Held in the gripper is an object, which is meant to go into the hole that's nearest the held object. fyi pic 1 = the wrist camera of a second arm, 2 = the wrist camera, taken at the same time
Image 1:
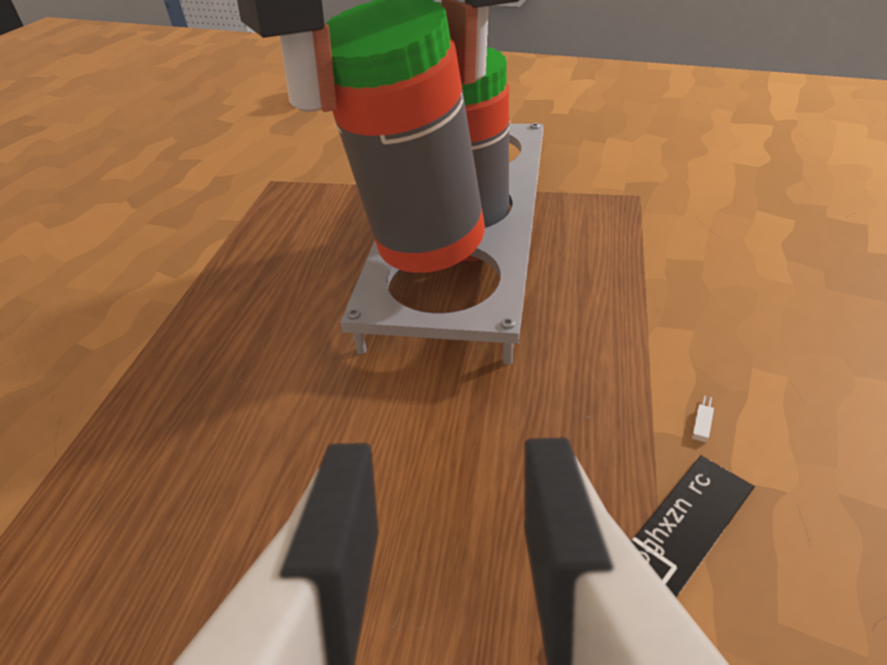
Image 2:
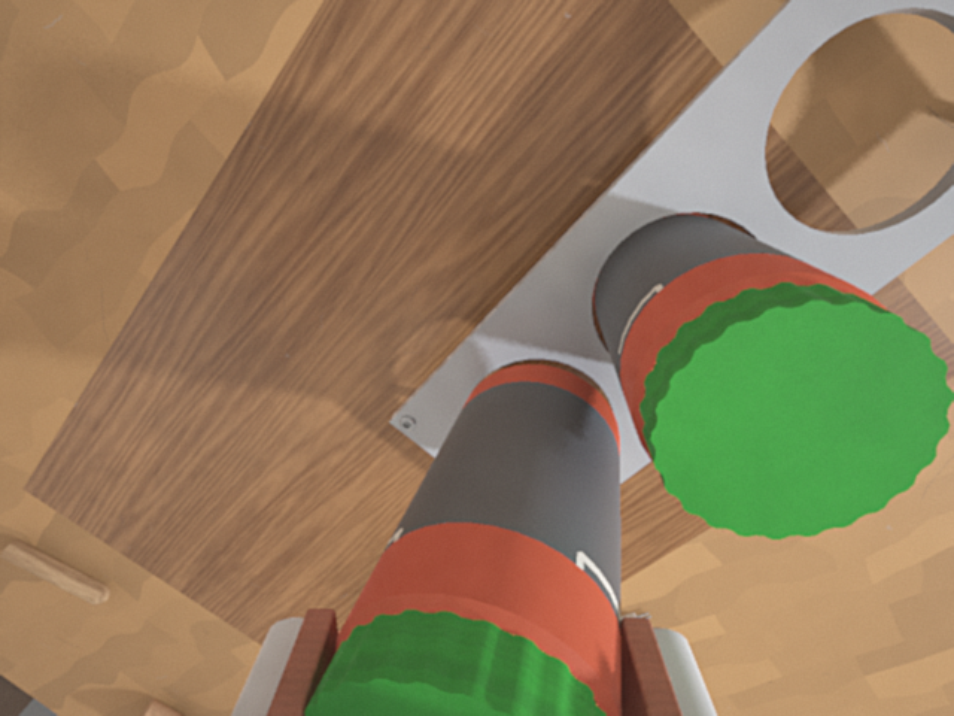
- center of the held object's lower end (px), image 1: (431, 237)
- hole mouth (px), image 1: (443, 276)
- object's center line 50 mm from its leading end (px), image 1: (410, 152)
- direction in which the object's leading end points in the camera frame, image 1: [0.18, 0.66, 0.73]
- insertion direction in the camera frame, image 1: [0.07, 0.74, 0.67]
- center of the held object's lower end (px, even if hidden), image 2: (538, 433)
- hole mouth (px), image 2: (537, 427)
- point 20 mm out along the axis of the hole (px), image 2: (537, 457)
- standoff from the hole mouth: 19 mm
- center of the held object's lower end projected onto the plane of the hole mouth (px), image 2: (538, 407)
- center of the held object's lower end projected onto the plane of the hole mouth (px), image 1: (433, 267)
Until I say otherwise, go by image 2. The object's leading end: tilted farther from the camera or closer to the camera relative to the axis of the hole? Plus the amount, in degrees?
closer, 0.8 degrees
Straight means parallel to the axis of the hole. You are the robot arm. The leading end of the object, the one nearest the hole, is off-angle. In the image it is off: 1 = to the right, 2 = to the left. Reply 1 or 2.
1
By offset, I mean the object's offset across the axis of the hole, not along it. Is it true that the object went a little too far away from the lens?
No
